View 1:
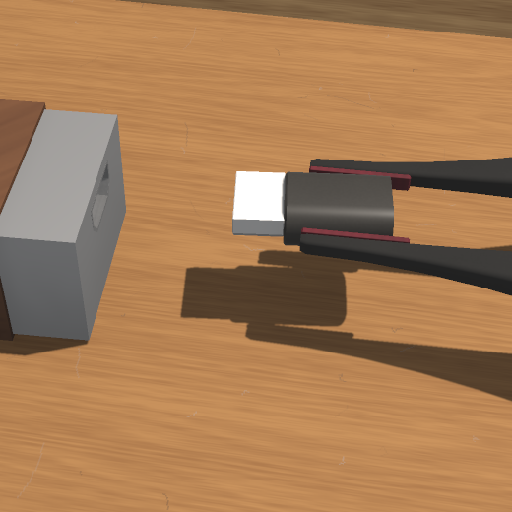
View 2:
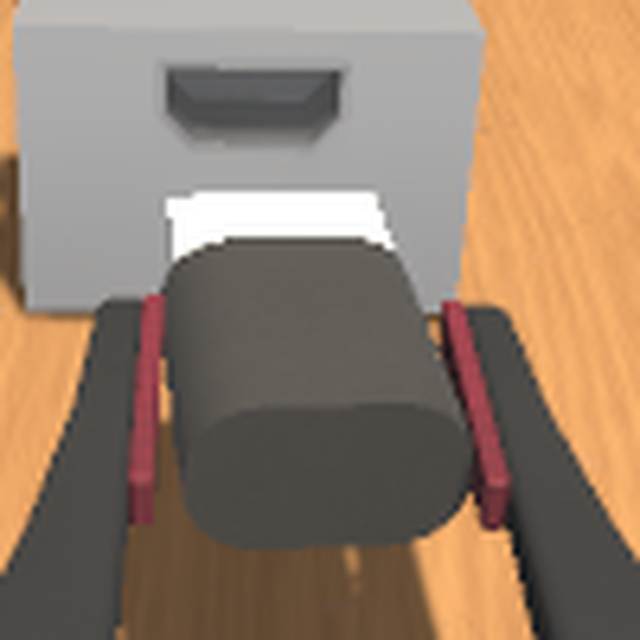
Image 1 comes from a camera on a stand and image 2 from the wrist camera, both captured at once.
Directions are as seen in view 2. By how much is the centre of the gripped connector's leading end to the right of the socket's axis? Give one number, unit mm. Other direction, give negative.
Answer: 0

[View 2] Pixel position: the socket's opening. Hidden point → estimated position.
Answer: (253,106)

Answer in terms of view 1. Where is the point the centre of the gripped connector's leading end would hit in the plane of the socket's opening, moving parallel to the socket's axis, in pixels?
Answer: (100,195)

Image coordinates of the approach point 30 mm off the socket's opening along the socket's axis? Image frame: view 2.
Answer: (263,205)

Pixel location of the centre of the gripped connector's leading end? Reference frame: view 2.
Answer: (269,234)

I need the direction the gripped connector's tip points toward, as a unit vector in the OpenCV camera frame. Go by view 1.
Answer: [-1.00, -0.04, 0.01]

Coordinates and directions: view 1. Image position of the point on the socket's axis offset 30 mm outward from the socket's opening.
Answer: (200,207)

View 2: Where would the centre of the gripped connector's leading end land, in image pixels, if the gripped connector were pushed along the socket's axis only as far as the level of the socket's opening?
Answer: (254,96)

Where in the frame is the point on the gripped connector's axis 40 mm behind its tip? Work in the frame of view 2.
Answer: (319,438)

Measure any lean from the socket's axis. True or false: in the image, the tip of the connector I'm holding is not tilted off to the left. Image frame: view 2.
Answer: False

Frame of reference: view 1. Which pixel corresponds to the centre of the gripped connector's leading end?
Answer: (234,206)

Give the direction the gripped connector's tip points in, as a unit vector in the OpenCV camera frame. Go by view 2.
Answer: [-0.10, -0.51, 0.85]

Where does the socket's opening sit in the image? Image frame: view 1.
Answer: (101,199)

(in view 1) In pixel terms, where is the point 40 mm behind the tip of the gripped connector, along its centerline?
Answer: (368,211)

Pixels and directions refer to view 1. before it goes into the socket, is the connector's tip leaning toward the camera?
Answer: yes

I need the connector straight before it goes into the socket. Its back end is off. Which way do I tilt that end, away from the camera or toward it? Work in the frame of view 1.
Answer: Toward the camera.
